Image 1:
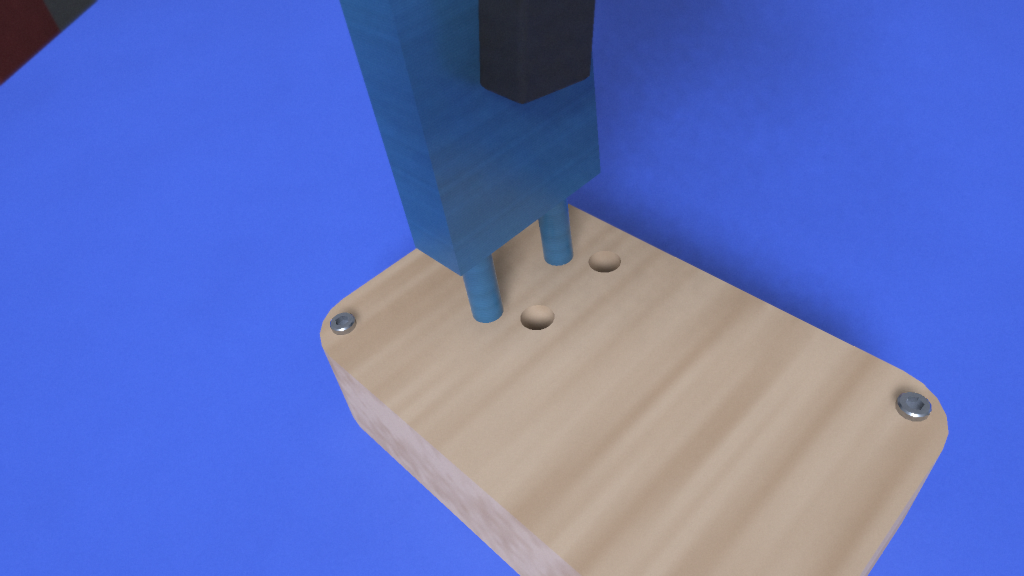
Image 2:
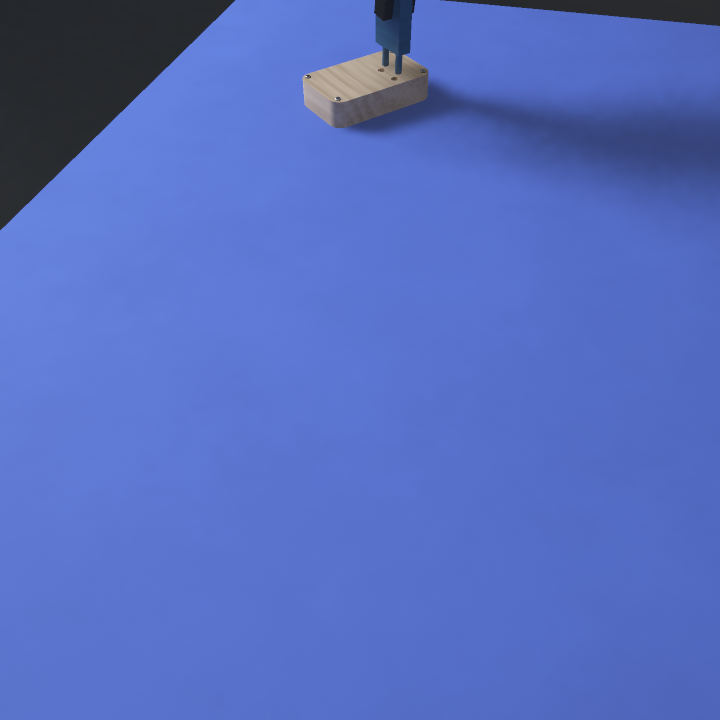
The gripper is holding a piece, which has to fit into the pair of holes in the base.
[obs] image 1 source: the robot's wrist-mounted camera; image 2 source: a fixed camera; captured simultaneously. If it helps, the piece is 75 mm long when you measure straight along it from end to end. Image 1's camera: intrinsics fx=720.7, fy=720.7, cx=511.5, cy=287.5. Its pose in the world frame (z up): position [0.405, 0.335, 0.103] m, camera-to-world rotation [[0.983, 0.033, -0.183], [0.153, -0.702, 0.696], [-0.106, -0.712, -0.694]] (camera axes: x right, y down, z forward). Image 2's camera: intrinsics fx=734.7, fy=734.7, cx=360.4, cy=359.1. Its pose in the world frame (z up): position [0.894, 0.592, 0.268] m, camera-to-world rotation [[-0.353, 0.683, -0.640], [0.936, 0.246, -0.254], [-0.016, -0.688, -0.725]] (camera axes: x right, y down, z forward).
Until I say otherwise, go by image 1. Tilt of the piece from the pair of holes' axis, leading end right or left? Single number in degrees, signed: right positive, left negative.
2

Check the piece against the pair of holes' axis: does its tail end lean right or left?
left

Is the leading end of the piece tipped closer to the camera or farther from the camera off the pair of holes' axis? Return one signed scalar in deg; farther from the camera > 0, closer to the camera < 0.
-1

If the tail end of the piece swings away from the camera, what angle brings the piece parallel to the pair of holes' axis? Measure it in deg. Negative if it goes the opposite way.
-1

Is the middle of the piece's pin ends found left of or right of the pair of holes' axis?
left

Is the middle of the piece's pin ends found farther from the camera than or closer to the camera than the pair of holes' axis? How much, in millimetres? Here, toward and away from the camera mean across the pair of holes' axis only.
farther, 1.5 mm

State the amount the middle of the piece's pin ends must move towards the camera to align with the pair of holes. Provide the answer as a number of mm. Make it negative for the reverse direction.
1.5

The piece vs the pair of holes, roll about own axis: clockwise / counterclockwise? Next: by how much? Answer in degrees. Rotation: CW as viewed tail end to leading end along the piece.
clockwise, 1 degree
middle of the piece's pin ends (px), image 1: (524, 285)
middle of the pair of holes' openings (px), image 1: (572, 288)
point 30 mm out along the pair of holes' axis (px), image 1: (561, 134)
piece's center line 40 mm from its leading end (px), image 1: (485, 66)
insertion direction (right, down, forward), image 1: [0.11, 0.71, 0.69]
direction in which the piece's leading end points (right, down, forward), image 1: [0.14, 0.72, 0.68]
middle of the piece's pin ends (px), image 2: (391, 69)
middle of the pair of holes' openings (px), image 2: (388, 74)
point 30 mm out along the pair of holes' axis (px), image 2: (388, 33)
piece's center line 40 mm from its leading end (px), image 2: (393, 13)
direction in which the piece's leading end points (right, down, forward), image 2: [0.00, 0.71, 0.70]
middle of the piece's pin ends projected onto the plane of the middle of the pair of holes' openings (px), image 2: (391, 69)
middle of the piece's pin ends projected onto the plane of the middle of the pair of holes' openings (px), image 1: (525, 286)

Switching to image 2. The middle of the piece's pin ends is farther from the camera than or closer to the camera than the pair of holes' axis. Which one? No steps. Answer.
farther

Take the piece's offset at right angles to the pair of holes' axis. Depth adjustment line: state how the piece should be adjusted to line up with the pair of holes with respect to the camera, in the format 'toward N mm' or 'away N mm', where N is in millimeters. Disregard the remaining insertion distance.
toward 7.6 mm
